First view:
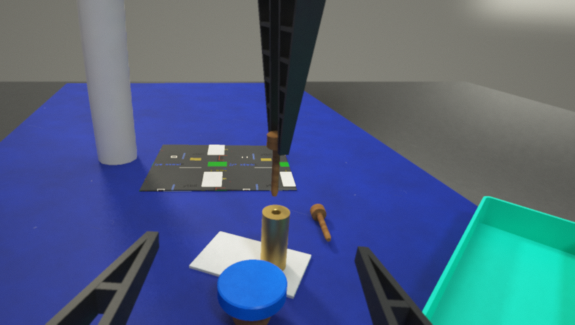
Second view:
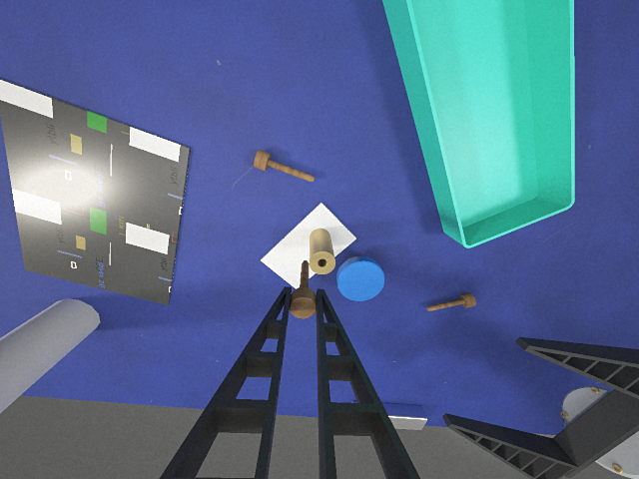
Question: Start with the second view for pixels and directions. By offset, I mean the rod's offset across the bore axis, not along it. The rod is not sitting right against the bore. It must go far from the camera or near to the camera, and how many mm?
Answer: Far from the camera, by 4.8 mm.

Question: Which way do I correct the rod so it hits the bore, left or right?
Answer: right

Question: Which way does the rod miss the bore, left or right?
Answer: left

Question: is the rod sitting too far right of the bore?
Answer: no
